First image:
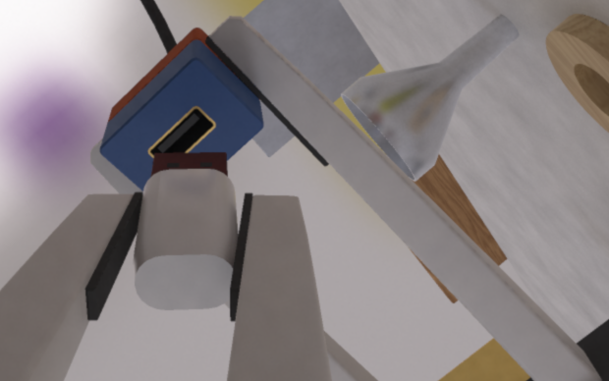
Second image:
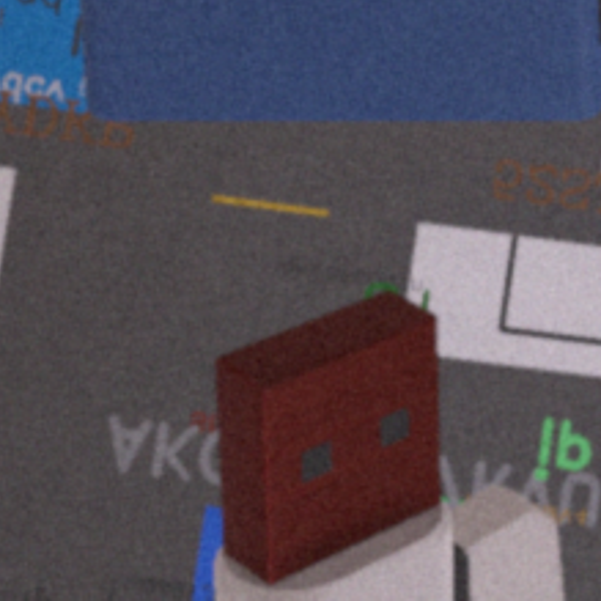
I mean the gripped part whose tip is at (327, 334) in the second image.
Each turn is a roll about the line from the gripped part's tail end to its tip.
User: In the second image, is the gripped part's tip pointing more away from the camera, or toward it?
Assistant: Toward
